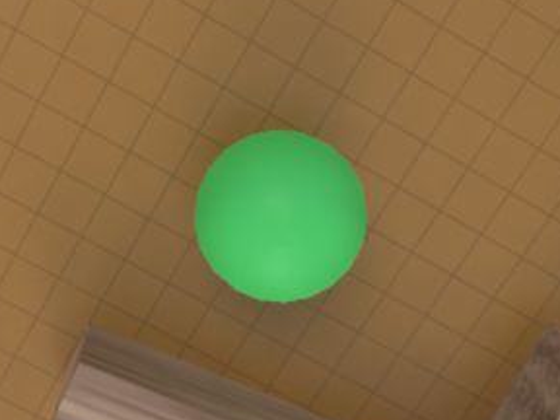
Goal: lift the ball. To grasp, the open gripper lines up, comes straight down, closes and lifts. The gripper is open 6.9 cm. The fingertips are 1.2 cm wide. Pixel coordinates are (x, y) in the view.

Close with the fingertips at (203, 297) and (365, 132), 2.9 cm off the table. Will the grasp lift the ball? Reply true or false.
true
